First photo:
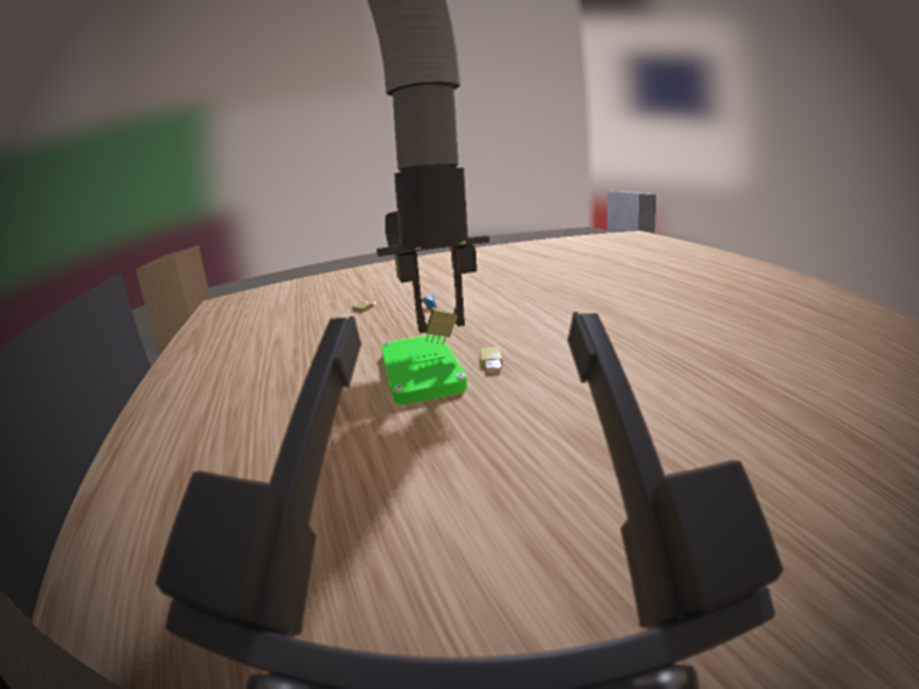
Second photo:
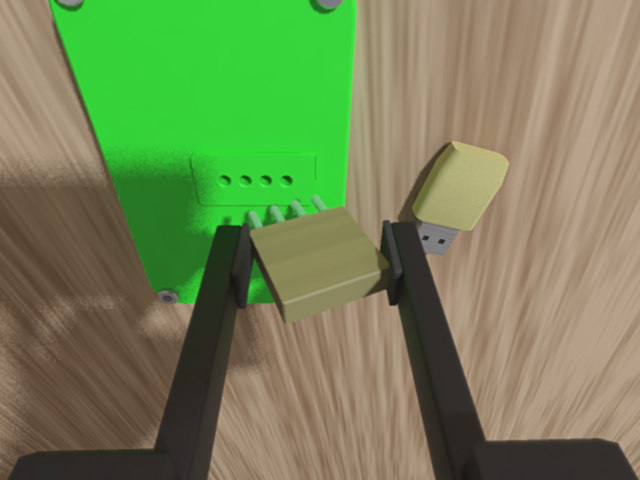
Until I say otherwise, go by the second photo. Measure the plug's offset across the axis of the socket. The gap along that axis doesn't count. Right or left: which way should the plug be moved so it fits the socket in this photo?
left

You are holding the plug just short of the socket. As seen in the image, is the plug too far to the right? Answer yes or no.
Yes

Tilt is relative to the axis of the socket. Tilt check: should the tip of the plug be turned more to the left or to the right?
right

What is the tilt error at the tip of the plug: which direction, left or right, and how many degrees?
Left, 22°

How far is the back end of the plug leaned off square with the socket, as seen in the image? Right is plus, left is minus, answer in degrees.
22°
